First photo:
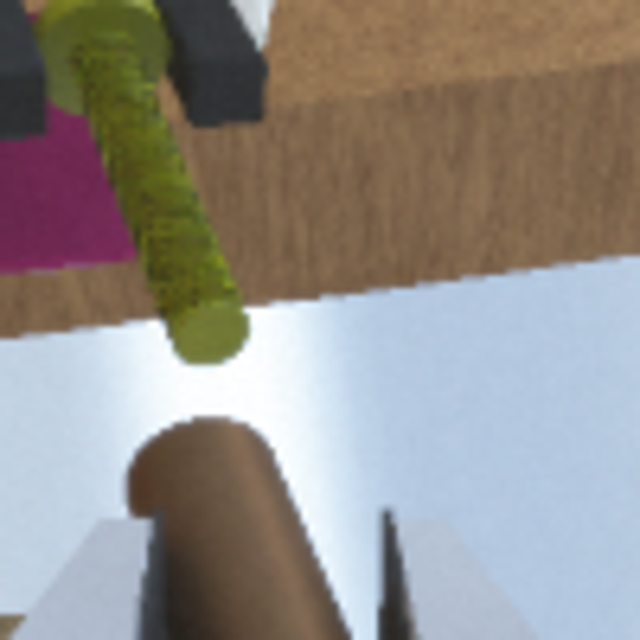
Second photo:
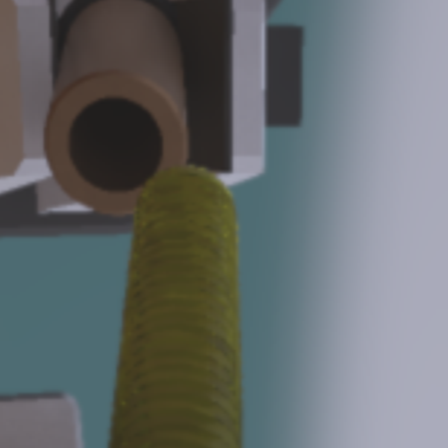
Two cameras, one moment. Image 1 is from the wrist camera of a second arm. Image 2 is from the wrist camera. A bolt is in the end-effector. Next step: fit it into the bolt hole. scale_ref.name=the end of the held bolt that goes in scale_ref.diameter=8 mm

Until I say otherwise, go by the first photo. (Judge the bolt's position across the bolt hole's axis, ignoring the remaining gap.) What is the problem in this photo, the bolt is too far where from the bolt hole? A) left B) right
B

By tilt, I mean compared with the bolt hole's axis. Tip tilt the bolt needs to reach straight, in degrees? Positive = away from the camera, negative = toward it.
-7°

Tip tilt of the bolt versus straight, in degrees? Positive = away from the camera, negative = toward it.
+7°

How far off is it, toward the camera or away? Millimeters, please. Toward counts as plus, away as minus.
-2.5 mm
